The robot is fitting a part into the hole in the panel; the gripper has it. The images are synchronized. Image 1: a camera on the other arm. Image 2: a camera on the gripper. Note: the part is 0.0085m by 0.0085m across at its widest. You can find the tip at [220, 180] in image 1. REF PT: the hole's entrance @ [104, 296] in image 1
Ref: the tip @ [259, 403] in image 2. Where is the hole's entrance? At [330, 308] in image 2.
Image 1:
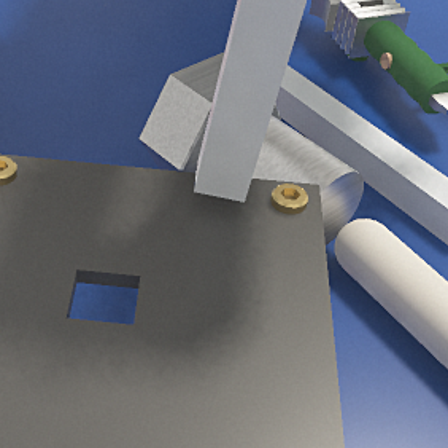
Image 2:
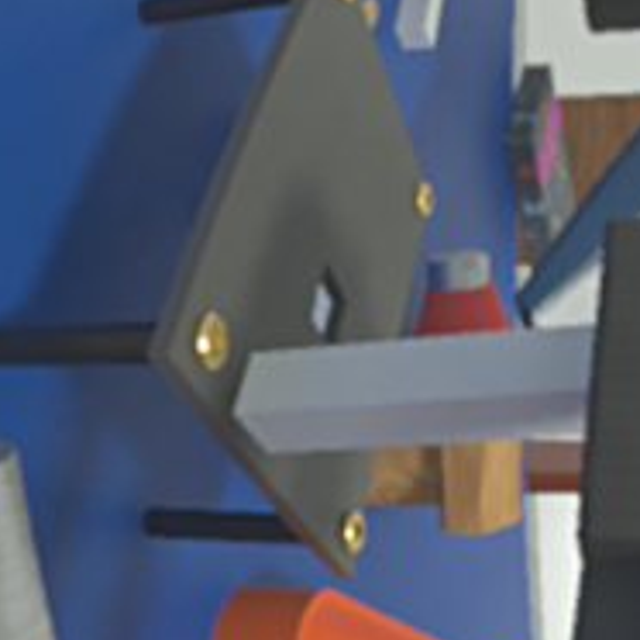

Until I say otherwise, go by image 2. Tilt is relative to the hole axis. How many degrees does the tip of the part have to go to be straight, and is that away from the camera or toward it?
4.8°, toward the camera

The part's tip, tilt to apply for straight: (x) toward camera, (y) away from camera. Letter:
x

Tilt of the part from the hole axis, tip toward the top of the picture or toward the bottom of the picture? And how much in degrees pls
Down, 3.4°

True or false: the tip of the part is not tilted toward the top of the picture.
True

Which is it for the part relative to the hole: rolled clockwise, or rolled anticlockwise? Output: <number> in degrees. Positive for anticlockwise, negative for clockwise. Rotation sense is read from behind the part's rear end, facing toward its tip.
-2.3

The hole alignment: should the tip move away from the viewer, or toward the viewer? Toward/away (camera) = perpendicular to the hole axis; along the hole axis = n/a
Away
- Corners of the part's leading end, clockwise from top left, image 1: [198, 160], [246, 170], [244, 202], [193, 191]
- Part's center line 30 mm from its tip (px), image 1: [265, 20]
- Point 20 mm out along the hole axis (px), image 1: [106, 191]
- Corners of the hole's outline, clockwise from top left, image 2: [326, 260], [347, 301], [333, 354], [311, 315]
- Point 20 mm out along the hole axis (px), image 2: [459, 304]
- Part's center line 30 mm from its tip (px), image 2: [490, 387]
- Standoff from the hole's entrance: 2.5 mm
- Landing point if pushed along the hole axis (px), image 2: [241, 403]
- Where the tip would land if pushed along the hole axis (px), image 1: [219, 192]
